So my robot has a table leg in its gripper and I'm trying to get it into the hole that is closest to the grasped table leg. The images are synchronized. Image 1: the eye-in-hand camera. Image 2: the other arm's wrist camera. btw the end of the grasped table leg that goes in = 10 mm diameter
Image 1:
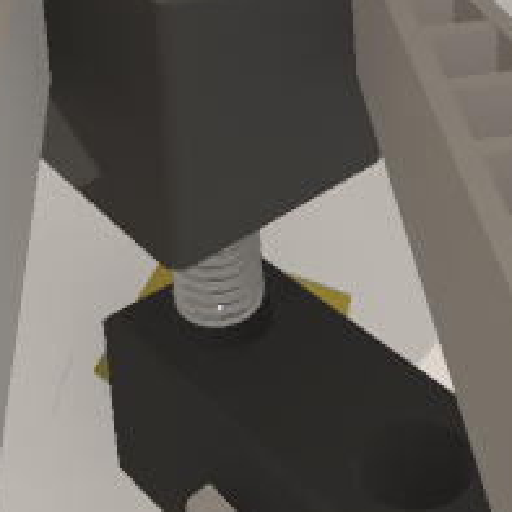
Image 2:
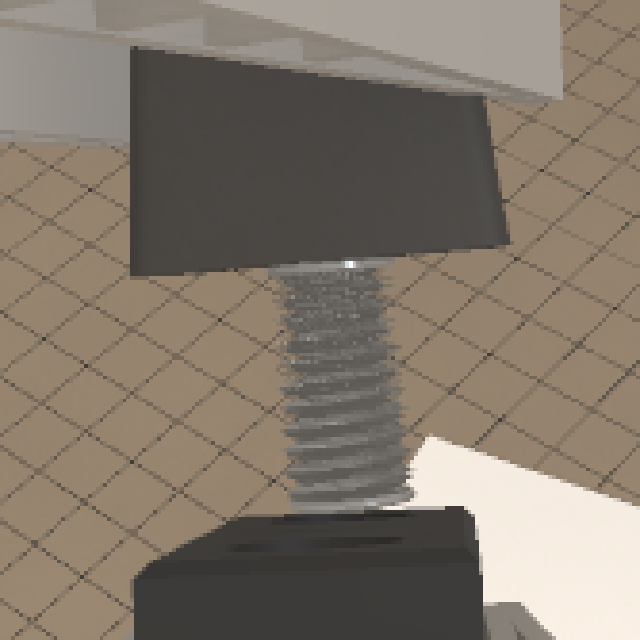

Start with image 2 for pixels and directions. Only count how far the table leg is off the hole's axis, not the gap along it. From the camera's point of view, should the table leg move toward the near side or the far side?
Toward the near side.
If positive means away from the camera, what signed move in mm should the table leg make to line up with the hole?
-1.9 mm
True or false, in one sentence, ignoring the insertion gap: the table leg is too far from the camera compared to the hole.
True, it is too far from the camera.
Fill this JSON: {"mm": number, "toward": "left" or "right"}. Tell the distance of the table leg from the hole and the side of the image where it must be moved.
{"mm": 0.7, "toward": "left"}
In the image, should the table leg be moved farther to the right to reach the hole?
No
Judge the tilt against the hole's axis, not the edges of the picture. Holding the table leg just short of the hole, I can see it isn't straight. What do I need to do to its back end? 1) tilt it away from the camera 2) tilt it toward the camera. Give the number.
1
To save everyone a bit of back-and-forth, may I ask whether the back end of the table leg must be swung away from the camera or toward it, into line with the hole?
Away
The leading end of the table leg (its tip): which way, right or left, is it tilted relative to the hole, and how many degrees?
Right, 2.7°
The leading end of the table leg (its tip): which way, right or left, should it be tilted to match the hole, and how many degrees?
Left, 2.7°
